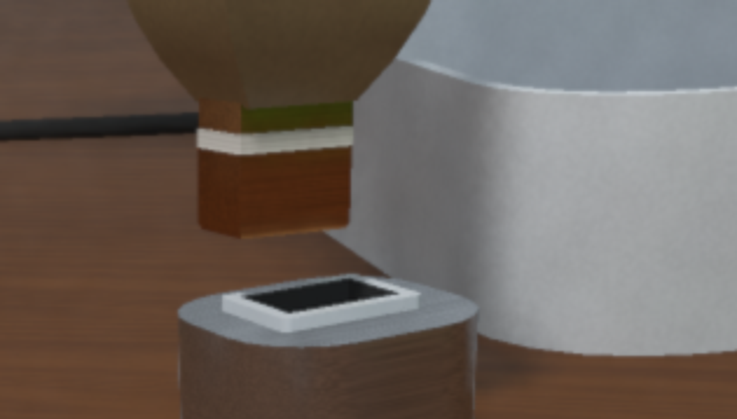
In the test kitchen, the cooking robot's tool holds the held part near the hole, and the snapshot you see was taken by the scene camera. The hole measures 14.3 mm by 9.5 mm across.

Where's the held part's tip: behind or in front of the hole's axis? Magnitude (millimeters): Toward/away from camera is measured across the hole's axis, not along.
behind, 0.7 mm
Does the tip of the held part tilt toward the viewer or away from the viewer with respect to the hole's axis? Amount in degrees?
toward, 2.7 deg
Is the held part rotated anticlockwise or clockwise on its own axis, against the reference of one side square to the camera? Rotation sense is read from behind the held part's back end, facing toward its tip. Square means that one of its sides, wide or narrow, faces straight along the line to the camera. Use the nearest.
anticlockwise
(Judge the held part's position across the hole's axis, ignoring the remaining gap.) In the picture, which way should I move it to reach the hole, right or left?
right
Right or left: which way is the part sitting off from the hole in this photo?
left
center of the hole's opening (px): [320, 295]
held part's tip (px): [273, 228]
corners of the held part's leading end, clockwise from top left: [201, 229], [303, 218], [345, 228], [241, 239]
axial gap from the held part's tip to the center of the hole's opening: 7.1 mm
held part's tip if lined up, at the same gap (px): [320, 228]
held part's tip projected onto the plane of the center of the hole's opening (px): [273, 294]
